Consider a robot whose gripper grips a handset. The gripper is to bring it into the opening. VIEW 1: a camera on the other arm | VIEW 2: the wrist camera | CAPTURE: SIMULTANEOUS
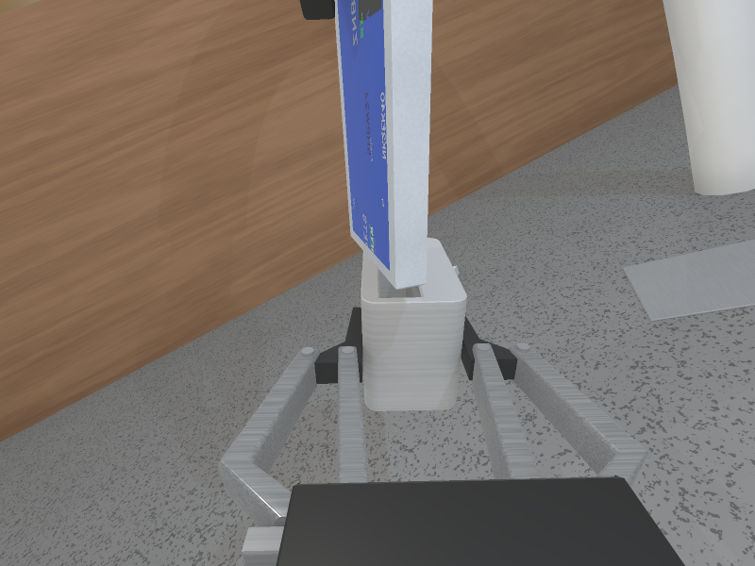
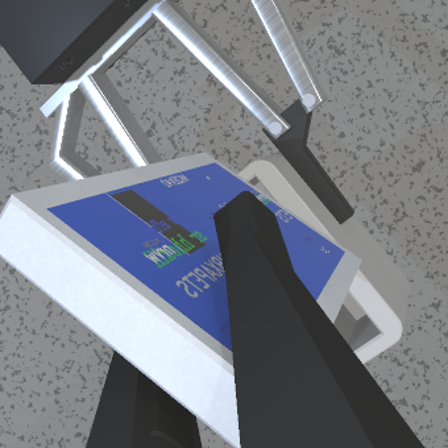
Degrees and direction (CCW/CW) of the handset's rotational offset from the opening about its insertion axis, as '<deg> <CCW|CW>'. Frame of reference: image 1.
17 CCW
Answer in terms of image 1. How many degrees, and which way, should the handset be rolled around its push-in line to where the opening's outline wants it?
17° clockwise.
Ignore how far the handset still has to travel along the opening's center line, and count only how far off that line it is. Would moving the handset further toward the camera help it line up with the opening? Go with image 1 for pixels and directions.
No
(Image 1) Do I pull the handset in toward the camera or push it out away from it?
Push it out away from the camera, 17.8 mm.
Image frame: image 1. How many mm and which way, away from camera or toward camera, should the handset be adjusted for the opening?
17.8 mm away from the camera.
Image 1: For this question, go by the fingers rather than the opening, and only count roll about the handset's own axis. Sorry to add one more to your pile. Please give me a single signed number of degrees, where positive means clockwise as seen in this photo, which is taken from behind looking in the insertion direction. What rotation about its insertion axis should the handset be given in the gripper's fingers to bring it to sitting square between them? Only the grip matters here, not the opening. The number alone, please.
17
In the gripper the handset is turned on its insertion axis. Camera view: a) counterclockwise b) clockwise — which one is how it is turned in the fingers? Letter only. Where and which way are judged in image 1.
a
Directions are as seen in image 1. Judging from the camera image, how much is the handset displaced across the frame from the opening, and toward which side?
5.8 mm toward the left
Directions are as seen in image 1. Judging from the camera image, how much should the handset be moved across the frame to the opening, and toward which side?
5.8 mm toward the right
